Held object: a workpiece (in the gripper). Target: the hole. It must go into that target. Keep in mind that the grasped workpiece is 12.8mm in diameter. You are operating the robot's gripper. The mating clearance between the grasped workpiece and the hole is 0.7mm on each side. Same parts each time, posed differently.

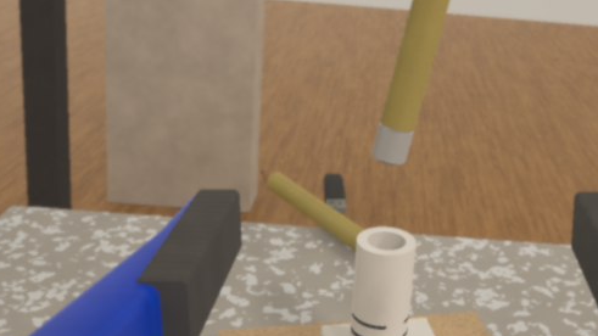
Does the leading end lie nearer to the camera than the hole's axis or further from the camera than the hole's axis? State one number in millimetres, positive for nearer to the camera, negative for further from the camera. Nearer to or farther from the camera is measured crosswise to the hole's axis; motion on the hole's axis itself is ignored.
-11

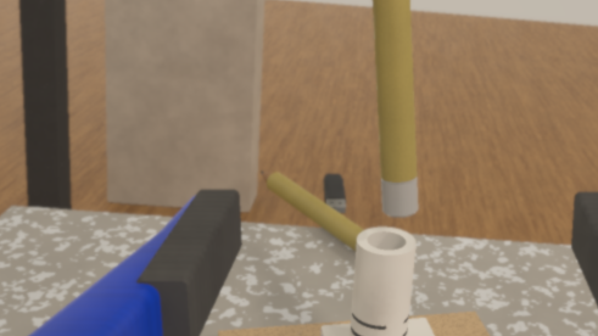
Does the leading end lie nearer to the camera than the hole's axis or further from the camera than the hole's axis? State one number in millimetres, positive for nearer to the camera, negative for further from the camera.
-1
